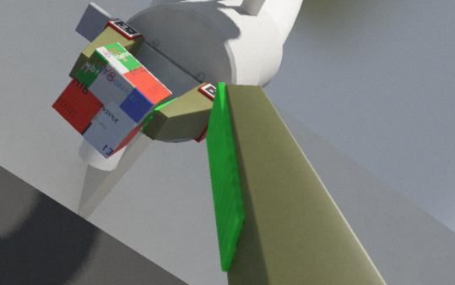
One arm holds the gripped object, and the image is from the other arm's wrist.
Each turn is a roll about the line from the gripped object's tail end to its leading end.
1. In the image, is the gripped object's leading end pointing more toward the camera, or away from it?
toward
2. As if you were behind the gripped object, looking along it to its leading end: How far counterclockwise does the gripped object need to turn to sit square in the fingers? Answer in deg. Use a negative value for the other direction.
-8
